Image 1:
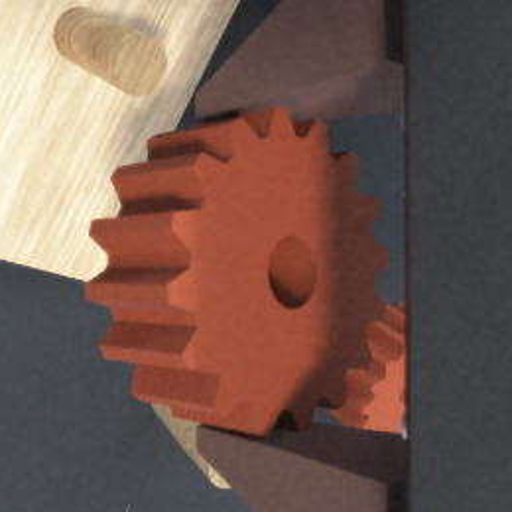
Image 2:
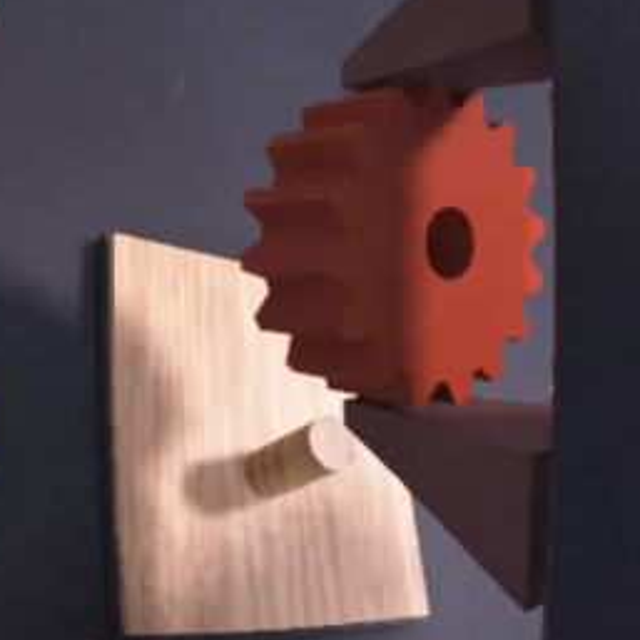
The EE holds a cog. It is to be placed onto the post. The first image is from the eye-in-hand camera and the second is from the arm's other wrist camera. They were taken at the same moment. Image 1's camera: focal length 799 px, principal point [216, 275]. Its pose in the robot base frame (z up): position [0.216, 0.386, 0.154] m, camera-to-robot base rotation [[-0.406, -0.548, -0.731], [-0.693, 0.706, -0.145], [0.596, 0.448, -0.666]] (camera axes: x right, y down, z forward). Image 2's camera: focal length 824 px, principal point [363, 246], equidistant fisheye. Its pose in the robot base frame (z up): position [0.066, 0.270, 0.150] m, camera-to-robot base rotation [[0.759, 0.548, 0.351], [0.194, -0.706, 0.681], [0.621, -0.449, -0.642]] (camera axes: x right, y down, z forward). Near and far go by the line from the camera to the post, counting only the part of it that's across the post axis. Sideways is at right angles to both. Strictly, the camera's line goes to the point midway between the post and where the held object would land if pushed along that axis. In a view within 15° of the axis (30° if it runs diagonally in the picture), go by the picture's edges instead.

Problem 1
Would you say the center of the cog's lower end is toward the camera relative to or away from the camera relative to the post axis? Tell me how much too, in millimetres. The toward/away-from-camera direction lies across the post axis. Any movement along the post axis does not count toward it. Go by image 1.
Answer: 14.0 mm away

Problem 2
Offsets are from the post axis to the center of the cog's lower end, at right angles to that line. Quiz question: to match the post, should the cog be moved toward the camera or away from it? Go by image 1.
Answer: Toward it

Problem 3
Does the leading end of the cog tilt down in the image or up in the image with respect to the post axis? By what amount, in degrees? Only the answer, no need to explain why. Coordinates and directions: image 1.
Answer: 25° down

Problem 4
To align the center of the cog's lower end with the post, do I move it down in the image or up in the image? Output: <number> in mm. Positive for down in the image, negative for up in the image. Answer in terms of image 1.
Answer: -24.5

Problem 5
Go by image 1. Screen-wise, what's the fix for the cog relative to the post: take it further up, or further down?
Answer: Take it further up on the screen.
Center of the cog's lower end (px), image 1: [207, 272]
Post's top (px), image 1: [141, 67]
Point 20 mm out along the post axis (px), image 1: [206, 100]
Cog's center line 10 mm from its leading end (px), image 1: [248, 272]
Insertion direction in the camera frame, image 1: [-0.60, -0.45, 0.67]
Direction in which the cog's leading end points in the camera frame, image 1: [-0.68, 0.00, 0.73]
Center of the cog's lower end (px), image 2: [362, 243]
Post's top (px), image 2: [333, 442]
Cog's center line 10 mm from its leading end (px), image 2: [404, 243]
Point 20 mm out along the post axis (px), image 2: [402, 409]
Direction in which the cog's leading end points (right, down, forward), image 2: [-0.68, 0.00, 0.73]
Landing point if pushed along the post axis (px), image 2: [271, 309]
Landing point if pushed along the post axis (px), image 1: [123, 209]
